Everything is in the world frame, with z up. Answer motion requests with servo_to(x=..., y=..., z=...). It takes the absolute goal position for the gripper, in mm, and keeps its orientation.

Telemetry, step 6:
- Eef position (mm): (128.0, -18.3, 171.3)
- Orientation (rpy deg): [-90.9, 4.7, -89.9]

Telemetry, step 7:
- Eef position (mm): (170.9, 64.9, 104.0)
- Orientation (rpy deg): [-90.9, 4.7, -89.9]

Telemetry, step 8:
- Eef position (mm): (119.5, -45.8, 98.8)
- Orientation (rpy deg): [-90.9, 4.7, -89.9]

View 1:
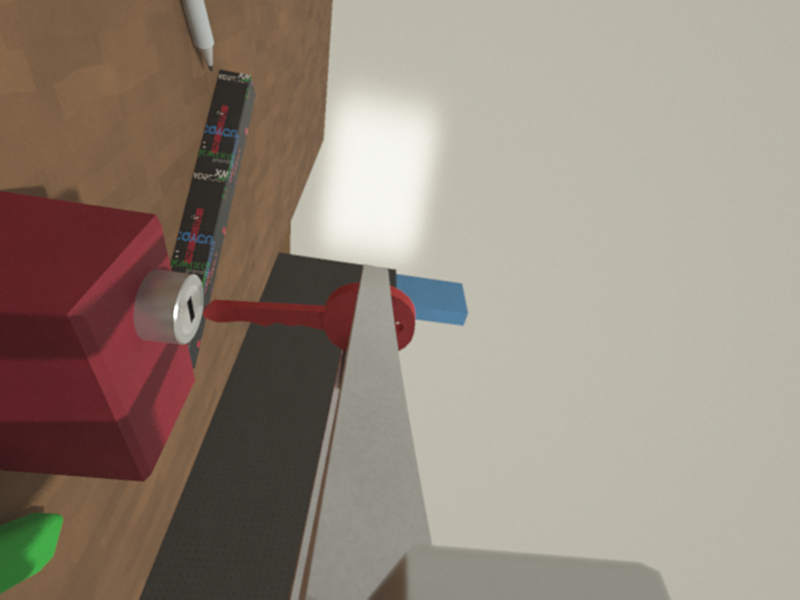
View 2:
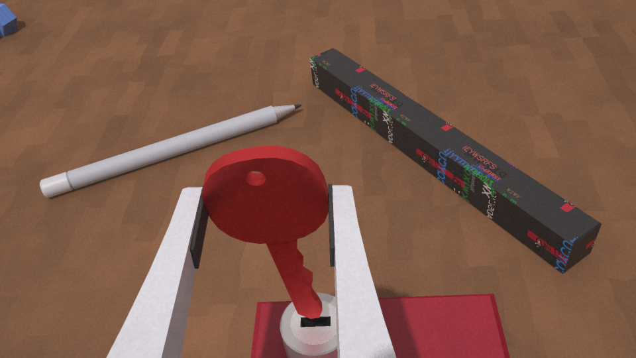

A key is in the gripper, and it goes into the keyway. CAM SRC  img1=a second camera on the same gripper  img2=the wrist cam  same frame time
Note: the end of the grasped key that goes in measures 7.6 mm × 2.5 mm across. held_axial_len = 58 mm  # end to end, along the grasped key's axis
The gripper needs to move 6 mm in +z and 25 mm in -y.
servo_to(x=119.5, y=-70.8, z=104.8)
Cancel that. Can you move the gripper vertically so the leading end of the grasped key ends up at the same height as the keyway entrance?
servo_to(x=119.5, y=-45.8, z=95.0)
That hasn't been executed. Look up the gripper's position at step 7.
(170.9, 64.9, 104.0)
